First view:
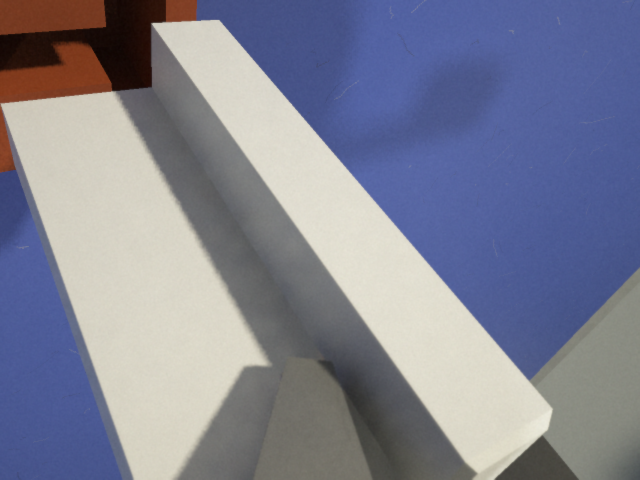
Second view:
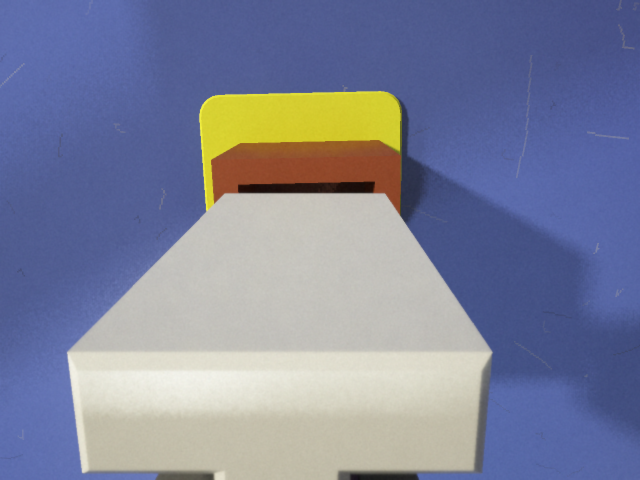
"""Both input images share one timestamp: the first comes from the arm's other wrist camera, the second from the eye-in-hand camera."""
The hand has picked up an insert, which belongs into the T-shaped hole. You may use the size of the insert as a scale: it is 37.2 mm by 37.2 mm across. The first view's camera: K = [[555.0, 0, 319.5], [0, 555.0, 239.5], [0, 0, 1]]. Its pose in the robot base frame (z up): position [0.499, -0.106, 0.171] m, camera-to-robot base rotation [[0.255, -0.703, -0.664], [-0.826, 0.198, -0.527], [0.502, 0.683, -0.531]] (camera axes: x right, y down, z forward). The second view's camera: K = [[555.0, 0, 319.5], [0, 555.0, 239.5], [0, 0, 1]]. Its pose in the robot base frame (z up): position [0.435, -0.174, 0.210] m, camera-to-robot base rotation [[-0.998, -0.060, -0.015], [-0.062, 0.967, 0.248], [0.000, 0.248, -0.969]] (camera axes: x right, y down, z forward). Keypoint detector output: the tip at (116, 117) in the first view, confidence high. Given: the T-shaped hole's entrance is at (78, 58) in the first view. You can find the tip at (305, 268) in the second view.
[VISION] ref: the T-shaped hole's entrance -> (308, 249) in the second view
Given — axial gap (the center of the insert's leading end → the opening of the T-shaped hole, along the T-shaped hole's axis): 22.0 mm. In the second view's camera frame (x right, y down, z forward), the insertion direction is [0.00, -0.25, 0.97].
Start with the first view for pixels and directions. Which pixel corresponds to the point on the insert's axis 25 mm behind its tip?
(163, 203)
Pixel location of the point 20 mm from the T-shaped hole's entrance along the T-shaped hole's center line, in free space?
(107, 112)
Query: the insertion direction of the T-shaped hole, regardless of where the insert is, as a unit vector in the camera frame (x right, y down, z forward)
[-0.50, -0.68, 0.53]
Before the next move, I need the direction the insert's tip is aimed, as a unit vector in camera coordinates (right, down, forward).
[-0.50, -0.68, 0.53]
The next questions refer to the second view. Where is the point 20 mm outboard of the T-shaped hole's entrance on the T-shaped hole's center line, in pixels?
(306, 270)
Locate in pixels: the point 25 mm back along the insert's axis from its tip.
(302, 306)
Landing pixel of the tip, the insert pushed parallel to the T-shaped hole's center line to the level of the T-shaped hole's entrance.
(307, 245)
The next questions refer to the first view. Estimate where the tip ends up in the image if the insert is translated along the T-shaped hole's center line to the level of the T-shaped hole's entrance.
(84, 57)
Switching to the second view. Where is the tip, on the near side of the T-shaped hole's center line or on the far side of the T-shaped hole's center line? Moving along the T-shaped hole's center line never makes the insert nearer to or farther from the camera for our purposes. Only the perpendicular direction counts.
Near side
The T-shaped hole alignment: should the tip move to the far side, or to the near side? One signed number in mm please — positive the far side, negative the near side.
+1.1
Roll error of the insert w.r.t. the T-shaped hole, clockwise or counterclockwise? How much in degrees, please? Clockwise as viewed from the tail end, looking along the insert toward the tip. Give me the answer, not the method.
Clockwise, 1 degree
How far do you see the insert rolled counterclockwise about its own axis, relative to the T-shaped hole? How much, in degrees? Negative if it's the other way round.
-1
